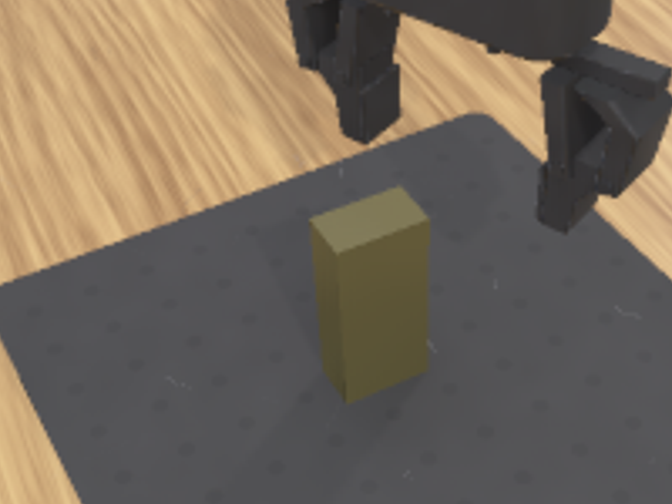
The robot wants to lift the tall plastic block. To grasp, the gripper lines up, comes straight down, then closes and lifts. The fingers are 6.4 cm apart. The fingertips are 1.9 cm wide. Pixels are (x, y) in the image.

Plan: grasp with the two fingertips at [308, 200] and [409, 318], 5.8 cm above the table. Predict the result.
It's held firmly, and lifts cleanly.
